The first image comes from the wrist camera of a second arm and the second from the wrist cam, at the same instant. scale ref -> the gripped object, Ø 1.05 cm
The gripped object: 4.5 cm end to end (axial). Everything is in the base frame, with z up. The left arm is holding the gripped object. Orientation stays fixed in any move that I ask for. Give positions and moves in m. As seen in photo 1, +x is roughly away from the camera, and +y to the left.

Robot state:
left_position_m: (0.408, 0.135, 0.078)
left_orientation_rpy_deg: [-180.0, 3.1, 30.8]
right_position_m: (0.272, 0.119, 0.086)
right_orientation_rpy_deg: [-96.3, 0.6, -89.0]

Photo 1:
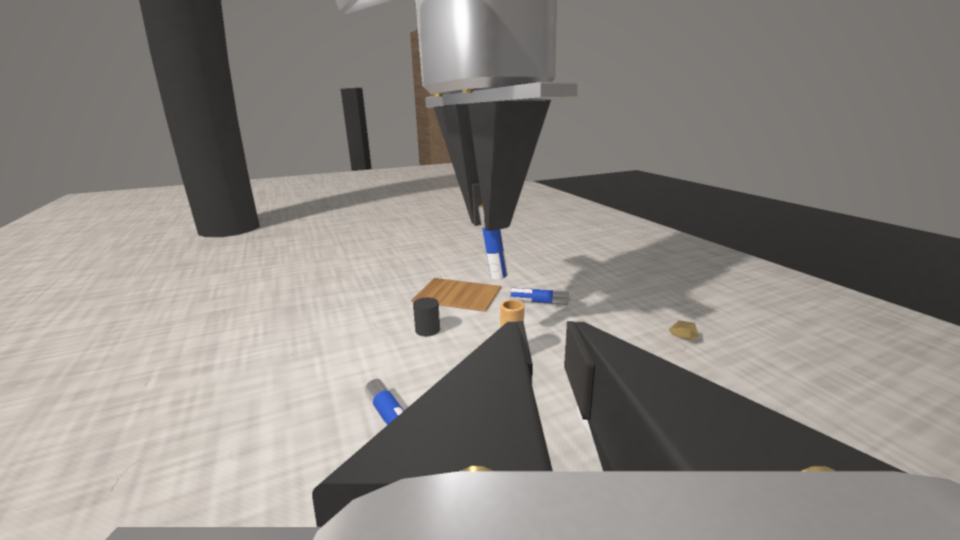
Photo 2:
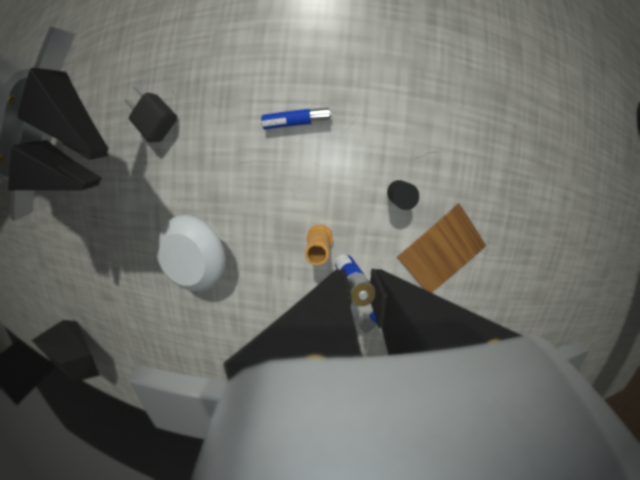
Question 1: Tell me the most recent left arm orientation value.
[-180.0, 3.1, 30.8]
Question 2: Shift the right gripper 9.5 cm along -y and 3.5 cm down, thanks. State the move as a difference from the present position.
(0.000, -0.095, -0.035)
